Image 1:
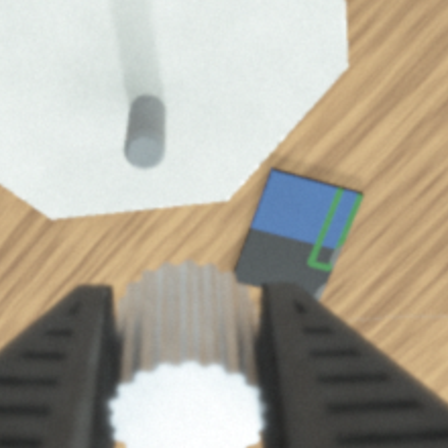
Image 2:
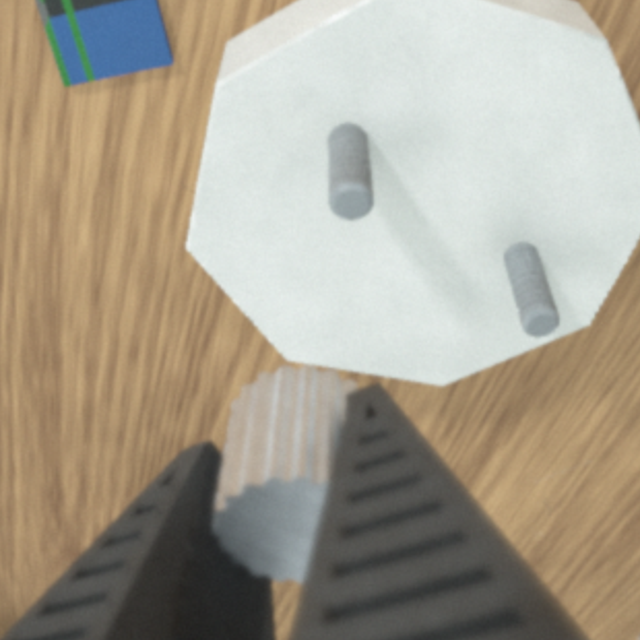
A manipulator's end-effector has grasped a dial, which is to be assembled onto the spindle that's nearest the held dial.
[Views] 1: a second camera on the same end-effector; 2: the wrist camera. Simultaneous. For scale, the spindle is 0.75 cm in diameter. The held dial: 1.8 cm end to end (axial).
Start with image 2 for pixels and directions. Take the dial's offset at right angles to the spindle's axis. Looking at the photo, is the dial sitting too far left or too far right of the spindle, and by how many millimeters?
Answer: Too far left, 7 mm
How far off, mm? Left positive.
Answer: 7 mm
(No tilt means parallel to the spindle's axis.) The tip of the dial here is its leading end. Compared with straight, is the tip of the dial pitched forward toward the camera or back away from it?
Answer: The tip is pitched back away from the camera.
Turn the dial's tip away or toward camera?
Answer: toward
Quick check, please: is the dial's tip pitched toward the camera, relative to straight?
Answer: No
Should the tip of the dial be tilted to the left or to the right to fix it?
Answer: The tip should be tilted to the left.
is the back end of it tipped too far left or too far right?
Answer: left
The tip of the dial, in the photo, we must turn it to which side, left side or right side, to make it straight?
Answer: left
